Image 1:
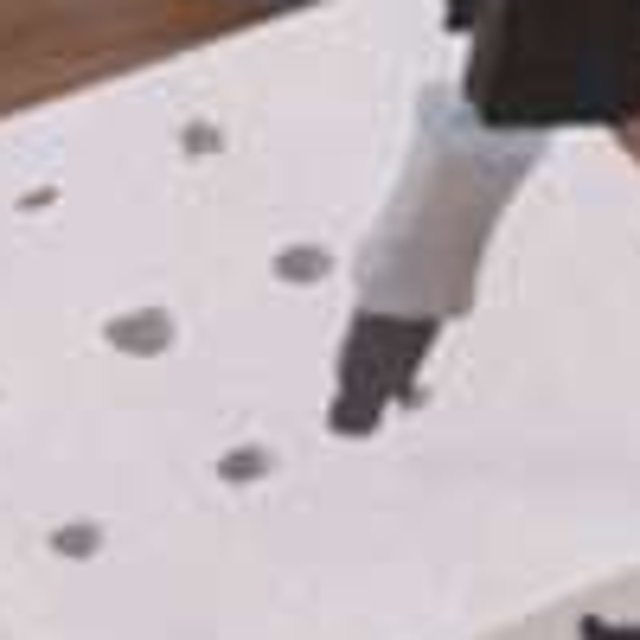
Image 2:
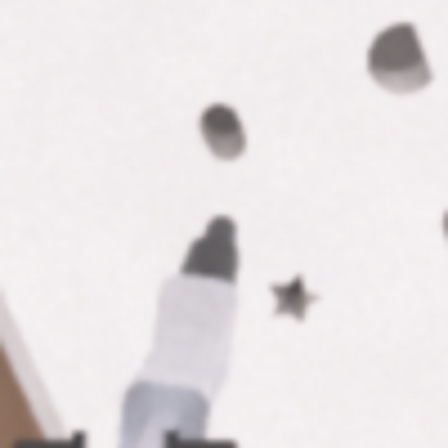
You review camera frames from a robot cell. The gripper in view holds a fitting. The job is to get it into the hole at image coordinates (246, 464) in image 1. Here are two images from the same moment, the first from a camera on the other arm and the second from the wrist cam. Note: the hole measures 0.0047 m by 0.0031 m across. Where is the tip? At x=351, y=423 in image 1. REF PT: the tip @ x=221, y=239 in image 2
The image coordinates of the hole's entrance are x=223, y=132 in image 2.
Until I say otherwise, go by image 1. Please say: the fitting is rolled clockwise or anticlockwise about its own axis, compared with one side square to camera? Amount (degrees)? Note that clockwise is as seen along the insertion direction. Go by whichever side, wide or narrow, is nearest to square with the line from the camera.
Can't tell exactly from this view: probably between 6 degrees anticlockwise and 41 degrees anticlockwise. I'd look again from closer, or from another side.
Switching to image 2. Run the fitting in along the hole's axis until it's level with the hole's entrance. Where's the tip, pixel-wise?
x=219, y=221
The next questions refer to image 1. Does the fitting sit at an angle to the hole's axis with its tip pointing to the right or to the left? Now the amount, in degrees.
Left, 6 degrees
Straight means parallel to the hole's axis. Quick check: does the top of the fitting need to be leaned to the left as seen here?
Yes.
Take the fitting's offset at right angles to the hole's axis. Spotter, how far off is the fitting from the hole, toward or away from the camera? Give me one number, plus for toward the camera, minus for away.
-2.3 mm
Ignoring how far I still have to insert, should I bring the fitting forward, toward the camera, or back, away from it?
I should bring it forward.
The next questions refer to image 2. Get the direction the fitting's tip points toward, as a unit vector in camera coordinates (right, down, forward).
[0.14, -0.47, 0.87]
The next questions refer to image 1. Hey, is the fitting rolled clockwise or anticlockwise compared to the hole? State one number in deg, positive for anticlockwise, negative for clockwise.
-29
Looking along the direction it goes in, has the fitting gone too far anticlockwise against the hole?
No
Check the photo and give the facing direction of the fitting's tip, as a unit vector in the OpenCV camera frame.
[-0.16, 0.45, 0.88]
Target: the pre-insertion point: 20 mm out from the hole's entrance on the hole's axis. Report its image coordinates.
x=285, y=279
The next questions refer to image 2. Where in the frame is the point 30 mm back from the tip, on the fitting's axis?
x=173, y=403
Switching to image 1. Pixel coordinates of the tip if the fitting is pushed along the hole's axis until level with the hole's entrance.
x=342, y=461
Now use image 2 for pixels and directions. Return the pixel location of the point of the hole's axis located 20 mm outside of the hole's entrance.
x=232, y=213
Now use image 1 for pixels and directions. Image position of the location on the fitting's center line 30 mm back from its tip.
x=459, y=176
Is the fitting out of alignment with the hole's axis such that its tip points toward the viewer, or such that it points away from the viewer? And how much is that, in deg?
Away, 6 degrees
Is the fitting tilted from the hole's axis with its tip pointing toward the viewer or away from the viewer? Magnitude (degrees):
Away, 6 degrees
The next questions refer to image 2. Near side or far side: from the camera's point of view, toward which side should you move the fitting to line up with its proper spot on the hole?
Near side
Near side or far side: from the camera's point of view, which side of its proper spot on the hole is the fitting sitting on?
Far side
